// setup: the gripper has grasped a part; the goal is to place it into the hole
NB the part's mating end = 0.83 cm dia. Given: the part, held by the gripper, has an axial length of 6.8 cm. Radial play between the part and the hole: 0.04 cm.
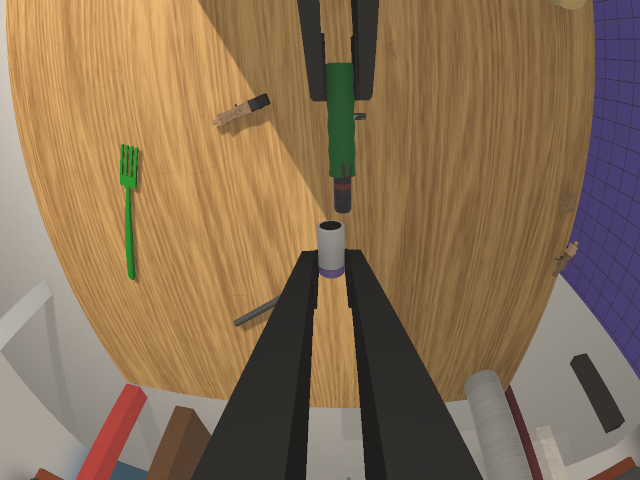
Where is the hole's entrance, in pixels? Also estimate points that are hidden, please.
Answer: (330, 225)
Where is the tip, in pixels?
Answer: (342, 210)
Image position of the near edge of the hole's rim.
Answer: (330, 229)
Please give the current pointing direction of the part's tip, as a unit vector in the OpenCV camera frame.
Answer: [0.04, 0.89, 0.45]
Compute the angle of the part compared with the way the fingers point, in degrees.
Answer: 0.0°
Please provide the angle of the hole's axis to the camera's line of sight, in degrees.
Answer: 65.8°
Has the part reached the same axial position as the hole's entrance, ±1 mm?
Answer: Yes
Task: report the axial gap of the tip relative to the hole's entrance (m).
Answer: 0.0002 m
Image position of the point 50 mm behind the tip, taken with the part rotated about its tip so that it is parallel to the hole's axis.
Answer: (340, 103)
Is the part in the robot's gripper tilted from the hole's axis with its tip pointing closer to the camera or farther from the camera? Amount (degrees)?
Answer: 0.0°
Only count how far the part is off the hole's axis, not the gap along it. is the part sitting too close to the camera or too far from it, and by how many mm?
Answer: too far from the camera, 16.4 mm
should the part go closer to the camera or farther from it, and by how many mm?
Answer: closer to the camera, 16.4 mm
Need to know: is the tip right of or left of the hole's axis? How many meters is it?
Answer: Right, 0.0057 m
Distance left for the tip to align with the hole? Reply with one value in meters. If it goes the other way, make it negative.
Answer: +0.0057
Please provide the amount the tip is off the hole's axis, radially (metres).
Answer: 0.0174 m
